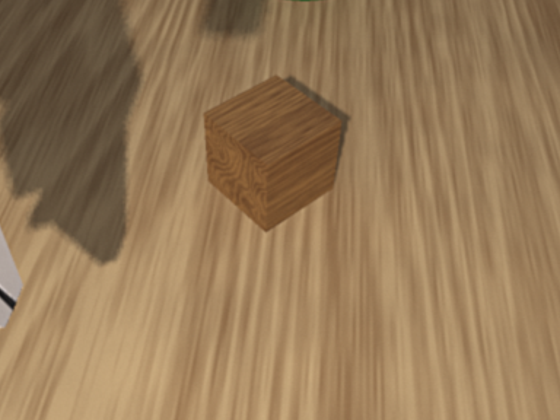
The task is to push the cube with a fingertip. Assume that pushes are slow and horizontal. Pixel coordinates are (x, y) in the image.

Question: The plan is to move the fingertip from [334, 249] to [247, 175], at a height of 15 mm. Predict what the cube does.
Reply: It slides, and turns clockwise by about 70° (seen from above).
